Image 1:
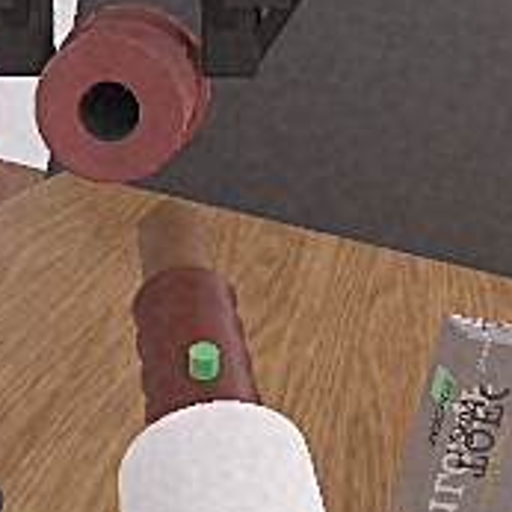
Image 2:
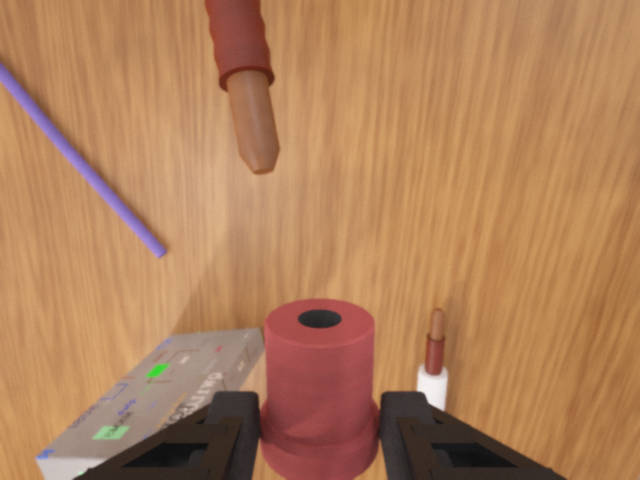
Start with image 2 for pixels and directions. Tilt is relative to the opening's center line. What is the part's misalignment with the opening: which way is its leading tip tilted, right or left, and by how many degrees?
Right, 9 degrees
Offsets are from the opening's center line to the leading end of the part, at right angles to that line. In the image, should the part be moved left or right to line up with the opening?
Right
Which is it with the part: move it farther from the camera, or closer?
Move it closer to the camera, 6.8 mm.
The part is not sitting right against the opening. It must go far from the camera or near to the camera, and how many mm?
Near to the camera, by 6.8 mm.
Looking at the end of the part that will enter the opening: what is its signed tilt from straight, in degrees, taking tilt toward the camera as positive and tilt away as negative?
19°
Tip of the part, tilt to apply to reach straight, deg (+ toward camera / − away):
-19°
